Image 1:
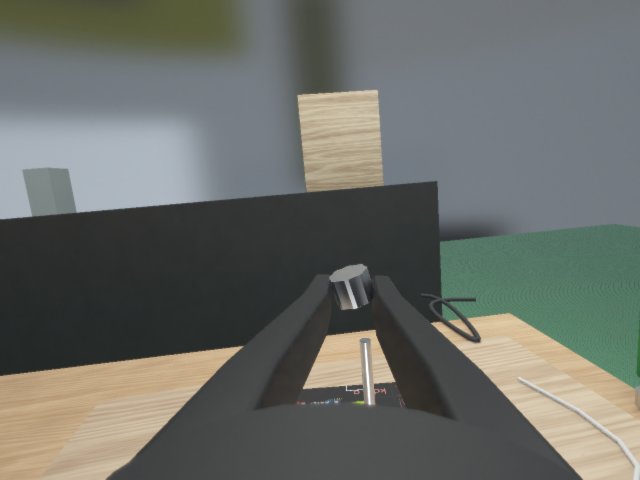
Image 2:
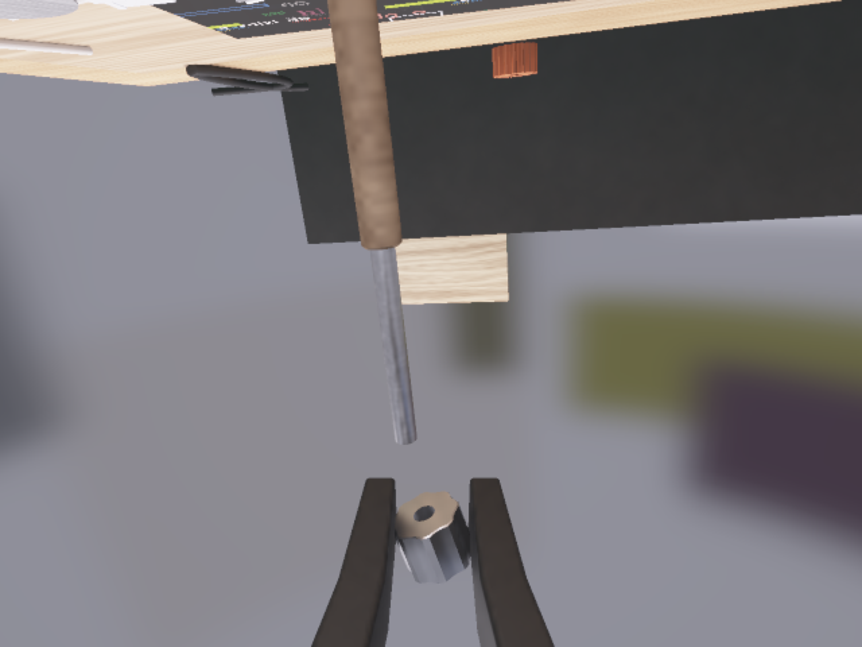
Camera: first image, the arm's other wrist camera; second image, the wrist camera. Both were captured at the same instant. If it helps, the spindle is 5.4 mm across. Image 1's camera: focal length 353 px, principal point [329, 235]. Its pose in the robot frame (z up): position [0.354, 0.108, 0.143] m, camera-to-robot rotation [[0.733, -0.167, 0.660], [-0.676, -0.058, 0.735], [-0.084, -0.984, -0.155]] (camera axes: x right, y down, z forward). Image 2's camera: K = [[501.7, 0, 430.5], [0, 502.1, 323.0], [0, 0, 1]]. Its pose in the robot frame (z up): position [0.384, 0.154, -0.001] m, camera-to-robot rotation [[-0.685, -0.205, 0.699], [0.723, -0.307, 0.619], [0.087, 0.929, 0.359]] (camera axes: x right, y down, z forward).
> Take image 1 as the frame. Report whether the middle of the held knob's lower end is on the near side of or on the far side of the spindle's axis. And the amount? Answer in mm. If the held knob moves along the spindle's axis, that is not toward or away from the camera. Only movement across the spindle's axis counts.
2.4 mm to the near side
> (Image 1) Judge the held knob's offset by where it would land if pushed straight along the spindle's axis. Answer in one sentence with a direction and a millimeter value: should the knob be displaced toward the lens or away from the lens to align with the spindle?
It should be displaced 2.4 mm away from the lens.
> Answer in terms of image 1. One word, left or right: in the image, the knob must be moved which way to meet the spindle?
right
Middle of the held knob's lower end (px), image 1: [356, 299]
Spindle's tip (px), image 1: [365, 340]
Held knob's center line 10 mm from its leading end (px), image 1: [349, 280]
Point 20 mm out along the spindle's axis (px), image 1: [362, 299]
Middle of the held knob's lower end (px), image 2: [424, 513]
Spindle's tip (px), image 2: [406, 438]
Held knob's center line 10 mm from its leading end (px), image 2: [436, 545]
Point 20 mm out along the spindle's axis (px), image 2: [414, 504]
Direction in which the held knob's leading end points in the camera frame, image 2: [-0.31, -0.91, -0.26]
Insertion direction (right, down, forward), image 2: [-0.09, -0.93, -0.36]
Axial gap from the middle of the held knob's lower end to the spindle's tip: 20.8 mm
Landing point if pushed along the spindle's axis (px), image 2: [415, 443]
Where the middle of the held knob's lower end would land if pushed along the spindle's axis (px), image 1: [359, 342]
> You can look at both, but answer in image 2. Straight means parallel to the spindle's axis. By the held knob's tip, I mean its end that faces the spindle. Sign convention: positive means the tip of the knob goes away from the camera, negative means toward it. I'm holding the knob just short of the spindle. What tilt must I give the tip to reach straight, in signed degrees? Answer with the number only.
-6
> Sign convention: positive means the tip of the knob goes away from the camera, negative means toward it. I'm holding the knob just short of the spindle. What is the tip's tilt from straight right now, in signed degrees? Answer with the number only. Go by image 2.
6
